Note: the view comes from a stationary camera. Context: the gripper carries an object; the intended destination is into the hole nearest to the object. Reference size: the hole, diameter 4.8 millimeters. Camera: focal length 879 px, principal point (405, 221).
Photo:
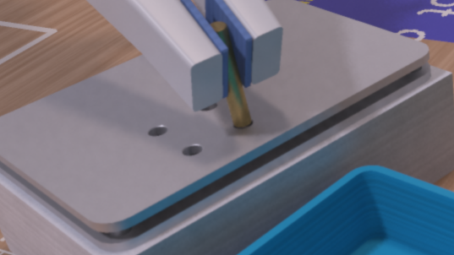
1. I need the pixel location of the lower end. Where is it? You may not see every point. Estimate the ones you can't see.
(242, 122)
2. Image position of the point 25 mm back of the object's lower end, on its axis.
(218, 33)
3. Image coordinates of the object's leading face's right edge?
(251, 120)
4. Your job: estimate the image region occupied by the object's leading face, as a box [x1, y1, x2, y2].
[233, 117, 251, 128]
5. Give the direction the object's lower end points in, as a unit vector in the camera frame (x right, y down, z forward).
[0.10, 0.74, 0.66]
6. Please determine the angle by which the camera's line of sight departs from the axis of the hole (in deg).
62°
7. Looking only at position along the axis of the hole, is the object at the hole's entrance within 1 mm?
yes
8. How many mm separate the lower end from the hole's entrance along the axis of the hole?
0.3 mm
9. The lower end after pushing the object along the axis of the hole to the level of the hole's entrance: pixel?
(242, 123)
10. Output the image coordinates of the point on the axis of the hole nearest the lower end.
(242, 122)
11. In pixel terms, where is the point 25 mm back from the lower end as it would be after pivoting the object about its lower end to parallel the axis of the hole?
(220, 29)
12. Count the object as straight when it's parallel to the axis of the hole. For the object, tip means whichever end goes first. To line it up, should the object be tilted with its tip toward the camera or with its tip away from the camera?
Tilt it 5° with its tip toward the camera.
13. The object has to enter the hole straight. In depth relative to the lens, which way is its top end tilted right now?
Toward the lens
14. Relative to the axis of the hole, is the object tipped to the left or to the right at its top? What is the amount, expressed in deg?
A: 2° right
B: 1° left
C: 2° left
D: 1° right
C
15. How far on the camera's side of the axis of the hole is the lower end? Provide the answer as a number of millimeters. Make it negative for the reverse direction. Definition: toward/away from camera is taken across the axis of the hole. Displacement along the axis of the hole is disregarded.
0.0
